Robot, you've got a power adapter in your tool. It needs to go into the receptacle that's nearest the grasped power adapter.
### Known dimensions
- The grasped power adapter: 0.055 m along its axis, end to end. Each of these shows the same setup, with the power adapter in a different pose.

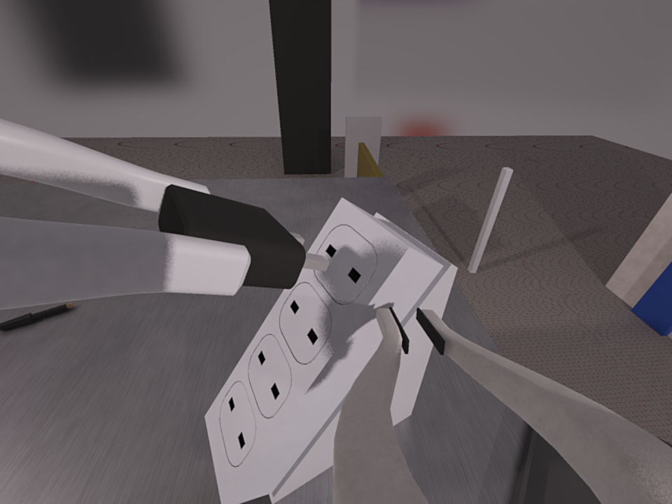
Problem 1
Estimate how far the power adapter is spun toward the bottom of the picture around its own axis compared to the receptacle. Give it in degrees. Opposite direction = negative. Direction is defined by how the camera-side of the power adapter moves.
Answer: -4
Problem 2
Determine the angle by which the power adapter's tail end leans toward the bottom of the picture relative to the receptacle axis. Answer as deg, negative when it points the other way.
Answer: 8
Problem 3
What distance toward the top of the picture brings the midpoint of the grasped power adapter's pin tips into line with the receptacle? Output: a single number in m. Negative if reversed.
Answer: 0.0001
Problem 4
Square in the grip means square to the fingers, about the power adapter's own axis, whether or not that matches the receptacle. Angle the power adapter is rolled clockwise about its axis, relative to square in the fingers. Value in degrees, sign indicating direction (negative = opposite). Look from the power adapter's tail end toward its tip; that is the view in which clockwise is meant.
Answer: -2
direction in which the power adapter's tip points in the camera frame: [0.76, 0.15, 0.64]
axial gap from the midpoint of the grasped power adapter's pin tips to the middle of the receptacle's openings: 0.0191 m

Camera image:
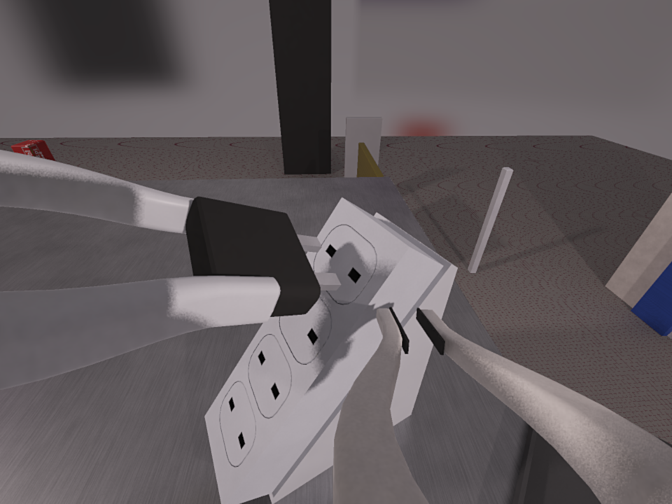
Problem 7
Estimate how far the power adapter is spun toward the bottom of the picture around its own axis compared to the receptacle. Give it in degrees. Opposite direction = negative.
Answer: 17
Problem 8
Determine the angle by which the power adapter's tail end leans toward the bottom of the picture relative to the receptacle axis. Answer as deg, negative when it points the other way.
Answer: 12
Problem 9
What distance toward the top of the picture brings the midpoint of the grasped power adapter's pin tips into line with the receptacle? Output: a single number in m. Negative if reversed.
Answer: 0.0025
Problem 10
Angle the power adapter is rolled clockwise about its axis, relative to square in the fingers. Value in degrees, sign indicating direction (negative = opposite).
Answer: 17
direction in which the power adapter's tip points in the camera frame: [0.75, 0.08, 0.65]
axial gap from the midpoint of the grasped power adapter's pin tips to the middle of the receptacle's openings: 0.0091 m

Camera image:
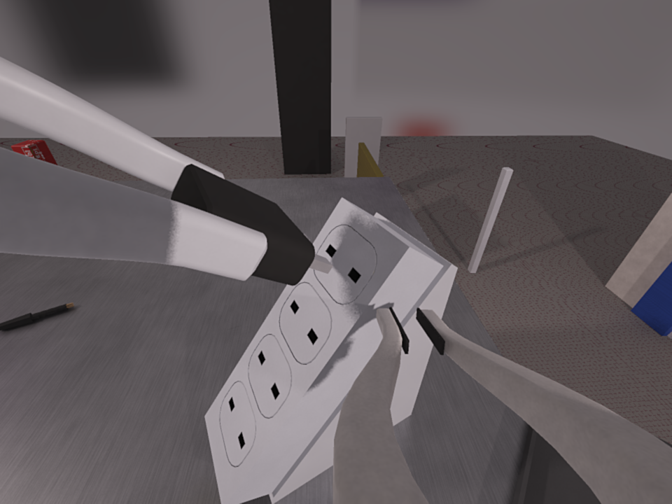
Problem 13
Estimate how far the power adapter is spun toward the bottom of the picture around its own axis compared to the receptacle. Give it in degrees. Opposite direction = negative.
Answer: 0
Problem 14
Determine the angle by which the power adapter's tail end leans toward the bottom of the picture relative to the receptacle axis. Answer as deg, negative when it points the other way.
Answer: 0
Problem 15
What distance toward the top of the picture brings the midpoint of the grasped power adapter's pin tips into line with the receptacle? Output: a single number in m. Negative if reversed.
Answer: 0.0000
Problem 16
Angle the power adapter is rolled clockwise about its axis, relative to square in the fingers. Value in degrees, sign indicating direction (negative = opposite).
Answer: 0
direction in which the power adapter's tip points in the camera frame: [0.69, 0.28, 0.67]
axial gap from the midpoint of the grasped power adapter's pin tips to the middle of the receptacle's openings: 0.0168 m

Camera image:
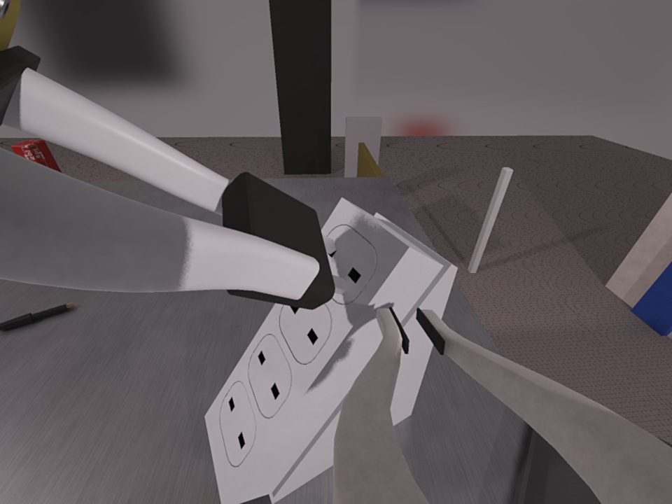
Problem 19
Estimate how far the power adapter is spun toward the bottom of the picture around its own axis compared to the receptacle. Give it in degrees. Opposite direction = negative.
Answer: 27
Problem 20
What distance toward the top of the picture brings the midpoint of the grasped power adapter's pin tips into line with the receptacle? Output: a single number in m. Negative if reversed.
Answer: 0.0025
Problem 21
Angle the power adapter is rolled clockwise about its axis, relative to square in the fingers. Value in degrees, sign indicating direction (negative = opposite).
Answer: 27
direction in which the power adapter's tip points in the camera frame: [0.62, 0.27, 0.73]
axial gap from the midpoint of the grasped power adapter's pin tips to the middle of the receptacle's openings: 0.0009 m

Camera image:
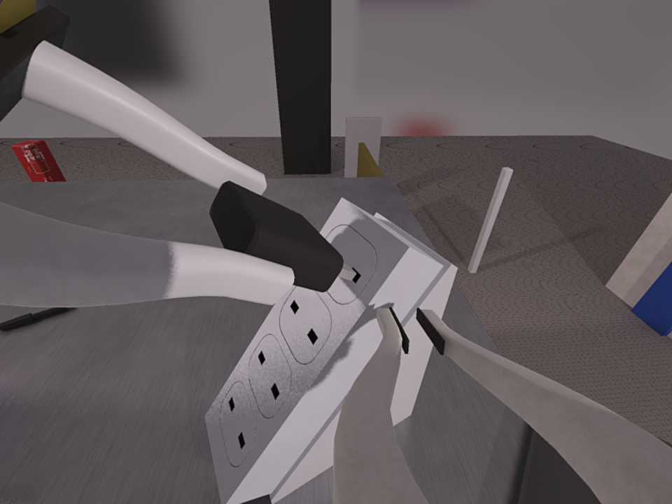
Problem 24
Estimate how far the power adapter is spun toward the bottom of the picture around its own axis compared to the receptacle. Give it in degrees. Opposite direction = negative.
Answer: 0
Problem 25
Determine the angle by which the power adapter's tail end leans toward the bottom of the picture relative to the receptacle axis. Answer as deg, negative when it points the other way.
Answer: 0
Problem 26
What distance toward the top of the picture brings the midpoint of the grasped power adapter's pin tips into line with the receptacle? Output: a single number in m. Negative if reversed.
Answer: -0.0003
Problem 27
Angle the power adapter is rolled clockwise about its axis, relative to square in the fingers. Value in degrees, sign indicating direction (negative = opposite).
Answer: -16
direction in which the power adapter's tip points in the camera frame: [0.69, 0.28, 0.67]
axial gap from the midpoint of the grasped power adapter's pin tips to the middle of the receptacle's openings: 0.0025 m

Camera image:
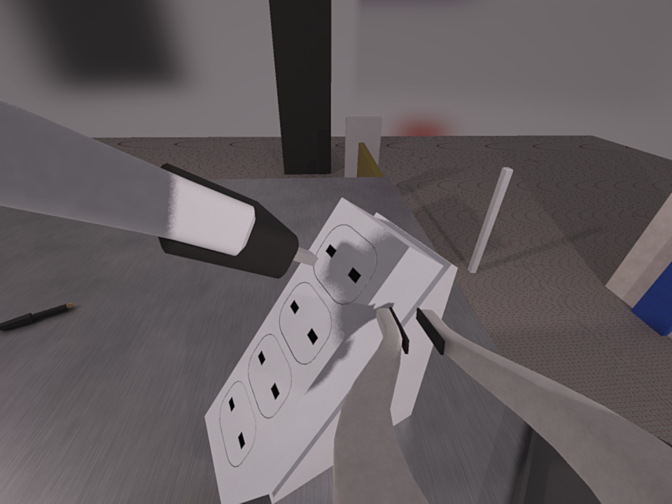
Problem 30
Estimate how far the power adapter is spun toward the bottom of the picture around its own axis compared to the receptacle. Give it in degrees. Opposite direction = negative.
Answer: -5
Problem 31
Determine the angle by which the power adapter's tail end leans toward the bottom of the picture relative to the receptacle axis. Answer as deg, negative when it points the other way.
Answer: 1
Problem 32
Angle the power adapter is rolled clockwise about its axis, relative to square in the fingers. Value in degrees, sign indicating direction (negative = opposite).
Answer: 11
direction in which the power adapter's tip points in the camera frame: [0.68, 0.25, 0.69]
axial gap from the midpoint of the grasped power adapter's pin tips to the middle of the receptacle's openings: 0.0224 m
